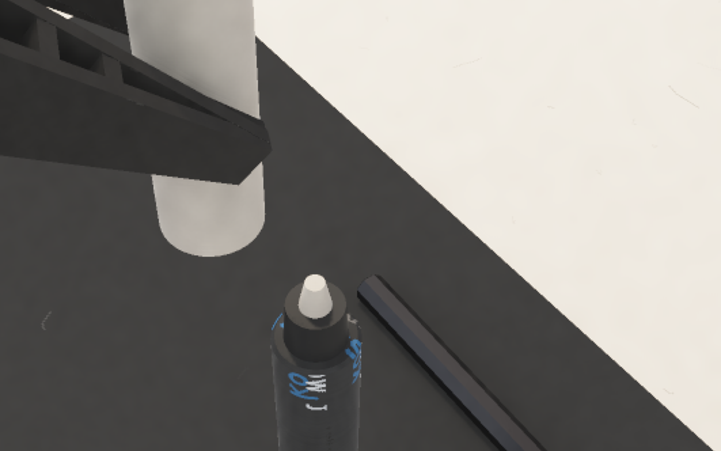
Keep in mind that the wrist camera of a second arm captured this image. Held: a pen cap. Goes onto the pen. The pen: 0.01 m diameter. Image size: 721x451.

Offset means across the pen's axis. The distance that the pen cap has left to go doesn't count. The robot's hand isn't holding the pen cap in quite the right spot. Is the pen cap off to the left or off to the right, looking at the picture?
It's off to the left.

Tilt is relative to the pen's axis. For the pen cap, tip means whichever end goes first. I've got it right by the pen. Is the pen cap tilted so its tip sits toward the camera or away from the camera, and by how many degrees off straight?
Tip toward the camera, 2°

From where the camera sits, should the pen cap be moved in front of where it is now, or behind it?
in front
